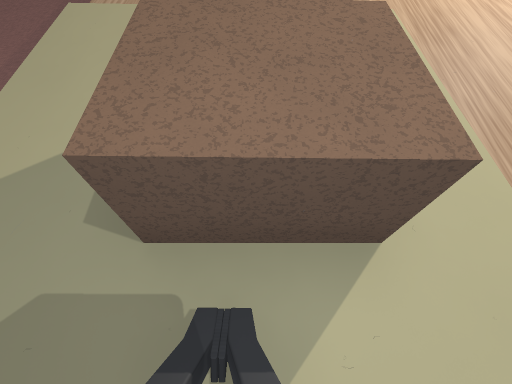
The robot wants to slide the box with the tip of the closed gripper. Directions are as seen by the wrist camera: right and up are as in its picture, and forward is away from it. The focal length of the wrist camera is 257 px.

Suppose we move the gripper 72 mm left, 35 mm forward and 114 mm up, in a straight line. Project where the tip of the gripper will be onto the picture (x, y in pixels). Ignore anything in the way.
(108, 91)

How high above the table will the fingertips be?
40 mm

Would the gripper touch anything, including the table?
Yes

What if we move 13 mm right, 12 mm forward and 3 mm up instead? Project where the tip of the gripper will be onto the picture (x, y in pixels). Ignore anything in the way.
(253, 300)
